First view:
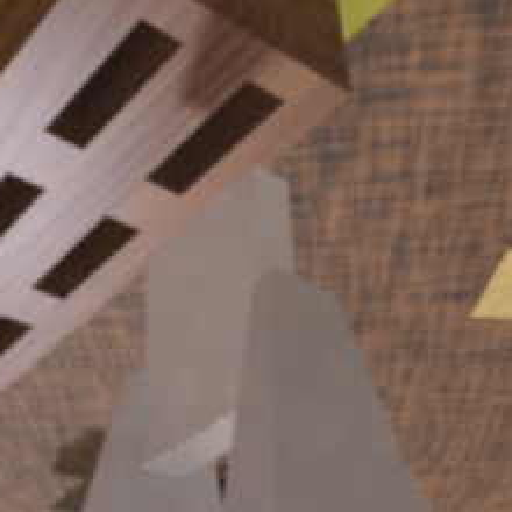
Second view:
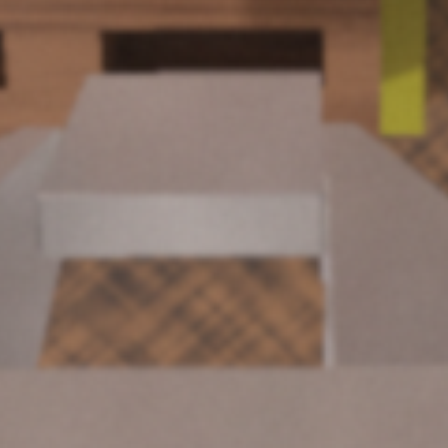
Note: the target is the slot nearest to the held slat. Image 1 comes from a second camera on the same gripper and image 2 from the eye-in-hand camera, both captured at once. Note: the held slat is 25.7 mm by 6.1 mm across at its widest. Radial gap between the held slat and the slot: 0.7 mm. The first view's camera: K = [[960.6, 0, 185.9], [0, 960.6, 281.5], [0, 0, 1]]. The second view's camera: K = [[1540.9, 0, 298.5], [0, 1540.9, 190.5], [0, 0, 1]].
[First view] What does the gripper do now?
It's lined up and straight, so push it straight in.
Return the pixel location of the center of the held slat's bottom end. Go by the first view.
(213, 218)
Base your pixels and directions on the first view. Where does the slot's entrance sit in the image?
(211, 142)
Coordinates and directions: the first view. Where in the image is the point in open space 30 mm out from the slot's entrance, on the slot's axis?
(216, 299)
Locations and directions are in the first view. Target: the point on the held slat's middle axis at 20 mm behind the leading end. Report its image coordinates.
(217, 333)
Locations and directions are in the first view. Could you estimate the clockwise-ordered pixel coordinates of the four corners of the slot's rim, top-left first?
(143, 179), (247, 79), (286, 101), (180, 196)
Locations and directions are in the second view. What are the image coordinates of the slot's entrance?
(212, 58)
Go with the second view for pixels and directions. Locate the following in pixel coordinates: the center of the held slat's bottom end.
(205, 99)
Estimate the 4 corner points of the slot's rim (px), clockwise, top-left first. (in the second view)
(99, 29), (324, 27), (324, 86), (102, 88)
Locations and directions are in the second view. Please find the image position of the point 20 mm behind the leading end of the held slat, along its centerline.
(192, 163)
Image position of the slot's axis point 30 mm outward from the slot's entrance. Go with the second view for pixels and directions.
(196, 143)
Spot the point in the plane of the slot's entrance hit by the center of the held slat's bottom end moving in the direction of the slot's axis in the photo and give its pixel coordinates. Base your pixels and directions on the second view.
(212, 58)
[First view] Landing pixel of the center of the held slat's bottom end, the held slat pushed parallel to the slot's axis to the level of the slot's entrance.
(211, 142)
